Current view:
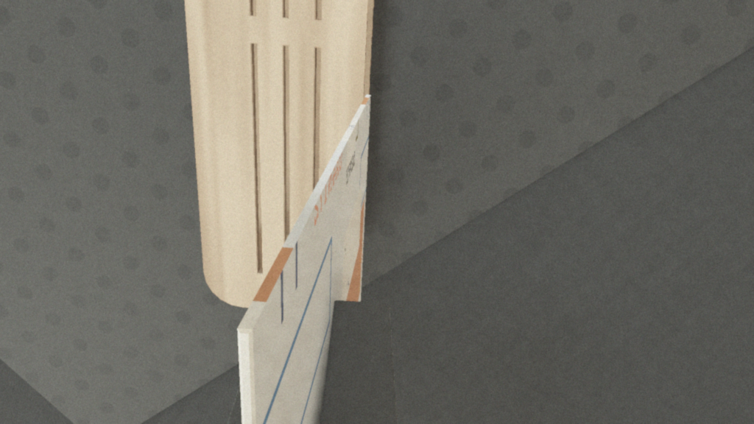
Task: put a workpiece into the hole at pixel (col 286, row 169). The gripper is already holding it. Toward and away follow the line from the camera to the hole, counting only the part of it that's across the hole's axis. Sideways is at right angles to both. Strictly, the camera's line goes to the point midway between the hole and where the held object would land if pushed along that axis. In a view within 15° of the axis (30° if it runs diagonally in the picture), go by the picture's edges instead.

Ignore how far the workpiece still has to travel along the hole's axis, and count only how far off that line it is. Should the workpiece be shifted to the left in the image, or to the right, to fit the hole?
It should be shifted to the left.
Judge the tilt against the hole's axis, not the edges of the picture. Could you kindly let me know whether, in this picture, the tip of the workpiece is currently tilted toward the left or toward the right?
The tip is tilted toward the right.
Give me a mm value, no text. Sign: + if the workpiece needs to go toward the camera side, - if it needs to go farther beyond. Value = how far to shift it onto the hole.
3
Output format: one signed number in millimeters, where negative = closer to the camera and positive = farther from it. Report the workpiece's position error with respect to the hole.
3
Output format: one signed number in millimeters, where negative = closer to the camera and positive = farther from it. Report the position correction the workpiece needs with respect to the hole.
-3
